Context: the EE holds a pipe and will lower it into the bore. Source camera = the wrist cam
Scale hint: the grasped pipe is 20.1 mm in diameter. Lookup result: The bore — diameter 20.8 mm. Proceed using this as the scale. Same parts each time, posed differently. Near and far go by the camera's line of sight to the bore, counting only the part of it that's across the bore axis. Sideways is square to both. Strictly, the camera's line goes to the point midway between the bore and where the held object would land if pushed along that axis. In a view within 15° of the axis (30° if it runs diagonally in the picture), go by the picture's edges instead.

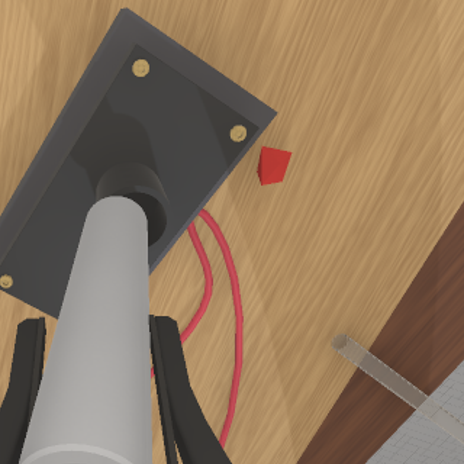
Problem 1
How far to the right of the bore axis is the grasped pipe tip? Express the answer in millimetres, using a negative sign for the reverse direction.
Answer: -6.3
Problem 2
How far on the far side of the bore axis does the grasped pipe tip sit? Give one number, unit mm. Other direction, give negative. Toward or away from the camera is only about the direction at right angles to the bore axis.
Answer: -1.5
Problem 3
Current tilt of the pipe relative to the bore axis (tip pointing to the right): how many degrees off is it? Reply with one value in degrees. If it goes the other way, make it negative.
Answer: 6
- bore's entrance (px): (135, 222)
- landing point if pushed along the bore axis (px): (115, 221)

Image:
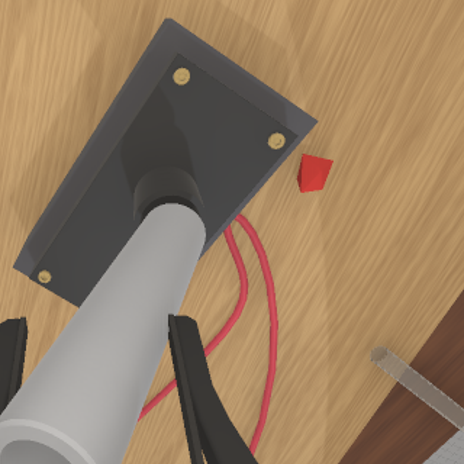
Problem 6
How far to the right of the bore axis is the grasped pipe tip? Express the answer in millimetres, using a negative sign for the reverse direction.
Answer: 0.4
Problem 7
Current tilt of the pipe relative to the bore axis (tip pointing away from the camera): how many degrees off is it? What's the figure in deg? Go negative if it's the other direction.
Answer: 4
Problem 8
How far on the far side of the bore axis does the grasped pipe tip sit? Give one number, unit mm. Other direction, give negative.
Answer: -2.0
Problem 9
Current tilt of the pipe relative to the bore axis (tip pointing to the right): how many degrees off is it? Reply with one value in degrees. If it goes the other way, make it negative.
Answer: 14
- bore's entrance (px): (170, 223)
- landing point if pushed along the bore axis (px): (170, 218)

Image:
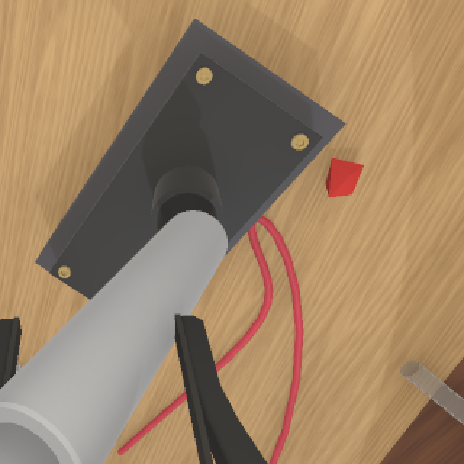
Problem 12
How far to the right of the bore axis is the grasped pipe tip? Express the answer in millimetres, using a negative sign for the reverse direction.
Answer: 2.3
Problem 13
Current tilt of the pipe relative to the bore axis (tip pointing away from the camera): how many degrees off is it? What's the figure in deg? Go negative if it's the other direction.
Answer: 4
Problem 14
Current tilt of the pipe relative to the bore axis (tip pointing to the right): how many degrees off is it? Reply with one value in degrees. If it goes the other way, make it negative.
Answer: 16
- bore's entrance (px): (186, 221)
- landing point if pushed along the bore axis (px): (193, 221)

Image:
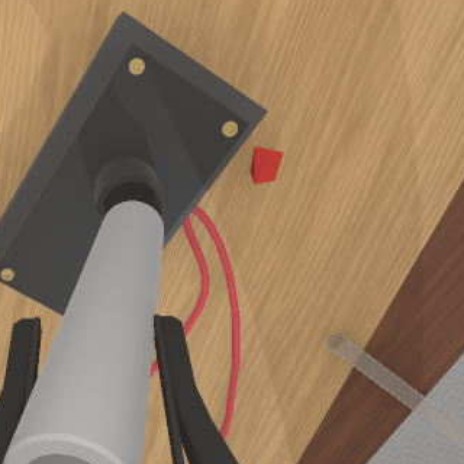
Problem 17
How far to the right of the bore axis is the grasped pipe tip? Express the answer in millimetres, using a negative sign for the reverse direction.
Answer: -1.2
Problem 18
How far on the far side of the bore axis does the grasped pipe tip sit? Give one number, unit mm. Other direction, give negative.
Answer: 2.3
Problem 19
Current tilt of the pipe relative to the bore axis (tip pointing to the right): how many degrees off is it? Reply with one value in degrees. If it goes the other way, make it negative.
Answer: 10
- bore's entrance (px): (131, 210)
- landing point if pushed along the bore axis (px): (129, 217)

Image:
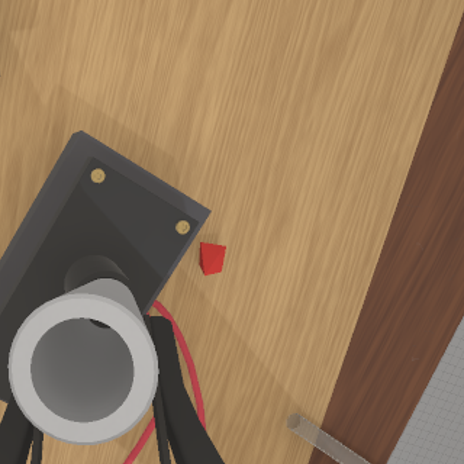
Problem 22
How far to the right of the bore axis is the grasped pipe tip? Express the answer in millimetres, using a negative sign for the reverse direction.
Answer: -0.4
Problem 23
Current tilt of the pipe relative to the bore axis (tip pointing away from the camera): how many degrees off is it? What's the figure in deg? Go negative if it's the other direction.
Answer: 18
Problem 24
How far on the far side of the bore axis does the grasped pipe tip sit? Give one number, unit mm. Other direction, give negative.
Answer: -3.9
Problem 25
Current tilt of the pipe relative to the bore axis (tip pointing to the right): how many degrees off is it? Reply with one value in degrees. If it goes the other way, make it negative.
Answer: 4
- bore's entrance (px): (104, 304)
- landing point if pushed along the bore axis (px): (99, 295)

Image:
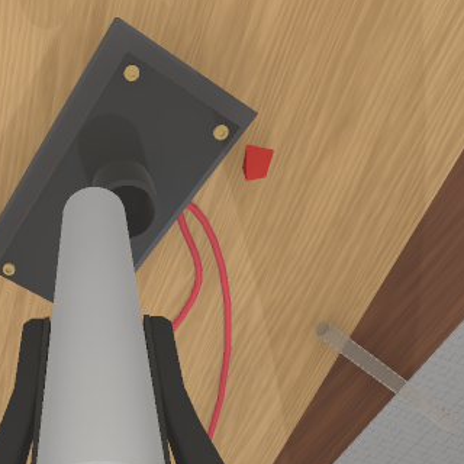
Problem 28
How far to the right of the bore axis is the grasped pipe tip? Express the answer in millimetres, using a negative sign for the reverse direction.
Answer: -11.2
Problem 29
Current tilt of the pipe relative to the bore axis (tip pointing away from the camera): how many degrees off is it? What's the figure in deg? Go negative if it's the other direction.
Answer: -4
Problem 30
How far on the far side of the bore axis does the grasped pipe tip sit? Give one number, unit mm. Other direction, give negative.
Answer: -8.2
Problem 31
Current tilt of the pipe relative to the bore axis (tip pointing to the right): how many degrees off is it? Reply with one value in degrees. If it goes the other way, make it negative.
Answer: 0
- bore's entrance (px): (126, 212)
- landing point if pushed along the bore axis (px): (93, 195)

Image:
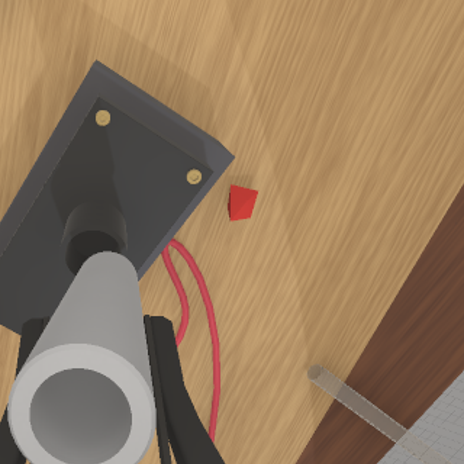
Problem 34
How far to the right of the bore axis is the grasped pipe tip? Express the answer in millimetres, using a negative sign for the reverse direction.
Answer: 5.5
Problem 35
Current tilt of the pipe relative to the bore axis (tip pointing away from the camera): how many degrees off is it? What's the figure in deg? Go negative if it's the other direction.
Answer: 17
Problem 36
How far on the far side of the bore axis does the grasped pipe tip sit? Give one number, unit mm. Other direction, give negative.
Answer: 1.9
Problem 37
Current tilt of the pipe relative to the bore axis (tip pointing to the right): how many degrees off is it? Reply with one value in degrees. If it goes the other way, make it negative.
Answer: 2
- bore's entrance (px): (93, 256)
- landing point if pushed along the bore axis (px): (108, 262)

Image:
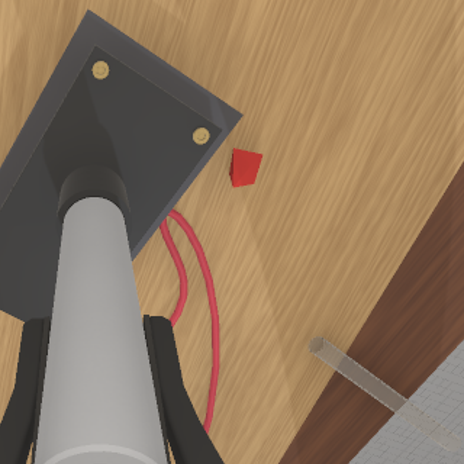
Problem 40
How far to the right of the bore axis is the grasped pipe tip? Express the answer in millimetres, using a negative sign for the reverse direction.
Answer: 0.0
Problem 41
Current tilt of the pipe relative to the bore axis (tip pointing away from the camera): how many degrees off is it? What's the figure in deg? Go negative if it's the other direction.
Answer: 0
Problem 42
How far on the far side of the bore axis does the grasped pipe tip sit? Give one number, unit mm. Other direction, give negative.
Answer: 0.0
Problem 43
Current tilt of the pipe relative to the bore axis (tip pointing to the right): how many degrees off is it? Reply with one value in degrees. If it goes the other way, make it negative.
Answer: 0
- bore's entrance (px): (93, 225)
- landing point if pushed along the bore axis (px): (93, 225)
